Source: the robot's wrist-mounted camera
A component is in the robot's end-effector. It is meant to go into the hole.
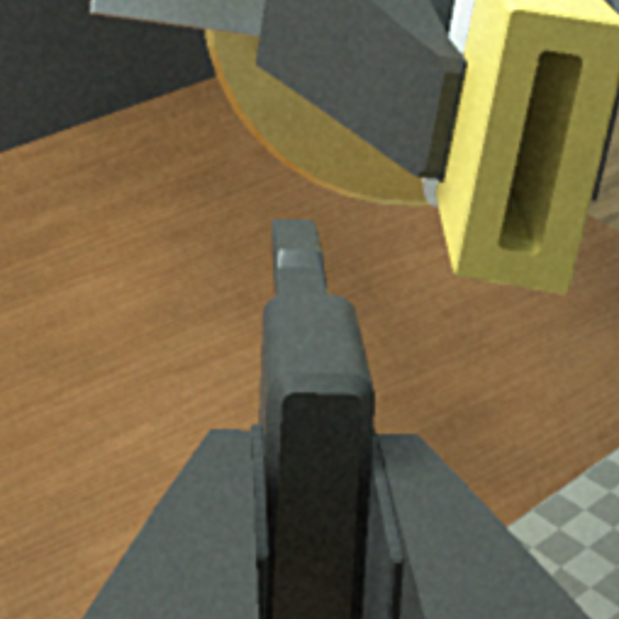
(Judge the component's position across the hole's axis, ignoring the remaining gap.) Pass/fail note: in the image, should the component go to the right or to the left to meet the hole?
To the right
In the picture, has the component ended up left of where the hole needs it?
Yes
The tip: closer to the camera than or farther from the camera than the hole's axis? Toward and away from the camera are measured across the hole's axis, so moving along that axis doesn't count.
farther
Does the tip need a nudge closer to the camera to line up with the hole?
yes
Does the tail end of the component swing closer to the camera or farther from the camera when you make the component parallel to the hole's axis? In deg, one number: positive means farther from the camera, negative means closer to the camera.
+1
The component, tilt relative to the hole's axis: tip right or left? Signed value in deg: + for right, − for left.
-4
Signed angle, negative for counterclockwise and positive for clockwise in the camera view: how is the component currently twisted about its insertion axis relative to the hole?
-7°
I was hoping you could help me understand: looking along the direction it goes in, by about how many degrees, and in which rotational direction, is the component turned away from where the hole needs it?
7° counterclockwise
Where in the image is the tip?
[289, 320]
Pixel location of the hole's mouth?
[539, 154]
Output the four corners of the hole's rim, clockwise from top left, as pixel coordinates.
[539, 49], [584, 56], [539, 255], [496, 248]
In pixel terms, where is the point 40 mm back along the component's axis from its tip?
[311, 542]
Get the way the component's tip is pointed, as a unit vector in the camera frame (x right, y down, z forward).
[0.00, -0.24, 0.97]
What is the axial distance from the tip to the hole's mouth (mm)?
24.6 mm
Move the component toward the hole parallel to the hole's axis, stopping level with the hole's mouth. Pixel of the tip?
[296, 233]
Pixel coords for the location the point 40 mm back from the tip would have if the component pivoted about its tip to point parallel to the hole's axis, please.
[271, 555]
